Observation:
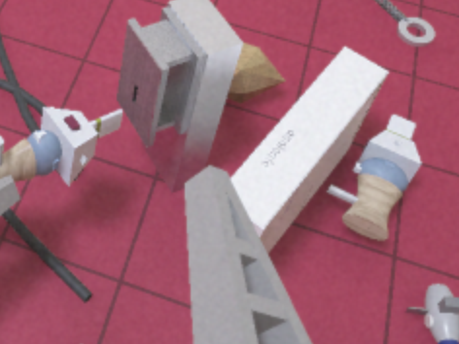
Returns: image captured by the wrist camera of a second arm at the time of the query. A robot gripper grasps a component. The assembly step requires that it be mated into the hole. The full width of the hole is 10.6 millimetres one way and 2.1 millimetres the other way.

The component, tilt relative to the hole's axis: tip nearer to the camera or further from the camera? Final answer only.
Further
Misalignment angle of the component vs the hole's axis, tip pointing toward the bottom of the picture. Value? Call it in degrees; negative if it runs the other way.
-3
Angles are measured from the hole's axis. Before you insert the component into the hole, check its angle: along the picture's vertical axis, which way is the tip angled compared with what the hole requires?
Up
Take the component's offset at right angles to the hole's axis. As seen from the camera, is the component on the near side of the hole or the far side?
near
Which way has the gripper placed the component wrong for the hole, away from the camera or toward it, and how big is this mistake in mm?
Toward the camera, 3.3 mm.
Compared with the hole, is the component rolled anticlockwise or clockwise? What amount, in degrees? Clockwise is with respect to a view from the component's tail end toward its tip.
Can't tell exactly from this view: somewhere between 9° clockwise and 23° anticlockwise. I'd look again from closer, or from another side.
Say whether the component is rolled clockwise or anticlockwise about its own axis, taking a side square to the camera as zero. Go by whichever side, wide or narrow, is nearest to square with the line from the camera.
Anticlockwise
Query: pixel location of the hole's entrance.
[135, 94]
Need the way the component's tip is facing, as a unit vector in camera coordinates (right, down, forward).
[0.84, -0.31, 0.44]
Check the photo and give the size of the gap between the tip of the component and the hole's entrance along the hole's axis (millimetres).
9.8 mm
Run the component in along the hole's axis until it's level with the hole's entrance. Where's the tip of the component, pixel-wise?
[144, 109]
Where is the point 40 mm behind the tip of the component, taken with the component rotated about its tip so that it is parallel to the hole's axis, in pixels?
[14, 157]
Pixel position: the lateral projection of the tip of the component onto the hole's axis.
[110, 102]
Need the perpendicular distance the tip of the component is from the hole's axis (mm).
7.2 mm
